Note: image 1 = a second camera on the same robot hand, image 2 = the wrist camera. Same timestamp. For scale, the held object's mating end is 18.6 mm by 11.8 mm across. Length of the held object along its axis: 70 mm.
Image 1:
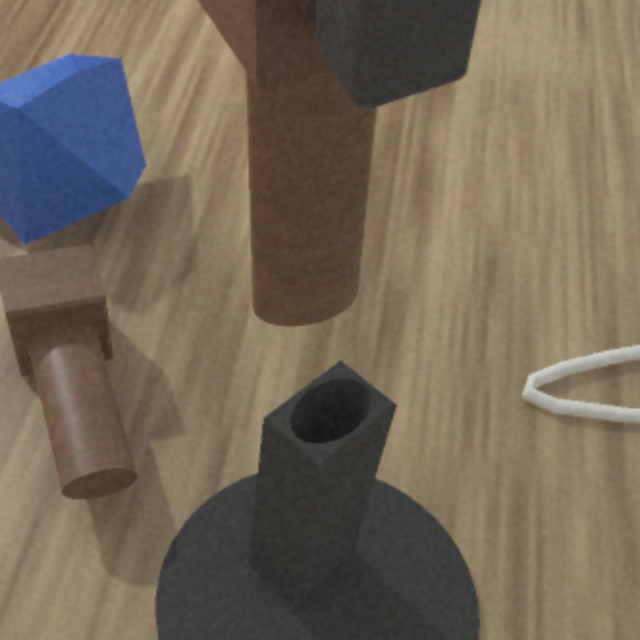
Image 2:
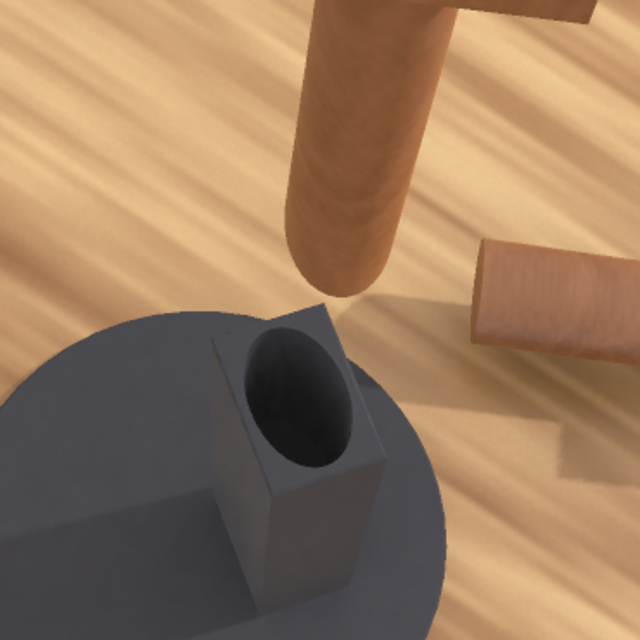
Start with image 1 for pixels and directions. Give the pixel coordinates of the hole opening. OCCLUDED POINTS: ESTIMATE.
(331, 410)

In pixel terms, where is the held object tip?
(305, 298)

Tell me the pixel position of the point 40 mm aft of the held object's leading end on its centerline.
(314, 78)

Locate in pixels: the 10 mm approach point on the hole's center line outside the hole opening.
(337, 377)

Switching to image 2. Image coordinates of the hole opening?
(298, 396)

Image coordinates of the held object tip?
(339, 219)

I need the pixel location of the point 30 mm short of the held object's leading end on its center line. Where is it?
(379, 31)

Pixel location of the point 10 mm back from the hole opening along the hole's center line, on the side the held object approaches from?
(302, 364)

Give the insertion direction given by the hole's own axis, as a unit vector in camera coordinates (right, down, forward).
[-0.13, 0.24, 0.96]

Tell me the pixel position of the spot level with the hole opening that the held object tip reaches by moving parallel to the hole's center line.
(321, 341)

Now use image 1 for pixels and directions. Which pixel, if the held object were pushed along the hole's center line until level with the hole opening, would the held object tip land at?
(290, 409)

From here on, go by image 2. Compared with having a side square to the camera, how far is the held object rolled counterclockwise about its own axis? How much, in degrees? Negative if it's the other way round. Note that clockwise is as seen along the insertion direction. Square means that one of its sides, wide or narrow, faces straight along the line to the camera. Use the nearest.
9

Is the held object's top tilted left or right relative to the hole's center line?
Right

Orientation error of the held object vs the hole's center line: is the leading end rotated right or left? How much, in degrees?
Left, 2°

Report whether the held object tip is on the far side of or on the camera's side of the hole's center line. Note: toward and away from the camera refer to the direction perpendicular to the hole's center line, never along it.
Far side

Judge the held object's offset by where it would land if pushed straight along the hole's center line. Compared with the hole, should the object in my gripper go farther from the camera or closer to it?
It should go closer to the camera.

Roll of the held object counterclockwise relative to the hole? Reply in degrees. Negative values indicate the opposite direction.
-23

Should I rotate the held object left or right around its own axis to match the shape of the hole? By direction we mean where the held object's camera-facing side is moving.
Right

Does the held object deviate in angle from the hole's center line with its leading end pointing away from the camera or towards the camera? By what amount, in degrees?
Towards, 4°

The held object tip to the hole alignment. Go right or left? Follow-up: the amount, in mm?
Left, 2.0 mm

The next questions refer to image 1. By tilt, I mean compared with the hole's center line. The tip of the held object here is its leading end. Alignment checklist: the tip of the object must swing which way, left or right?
left

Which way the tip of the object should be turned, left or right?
It should be turned to the left.
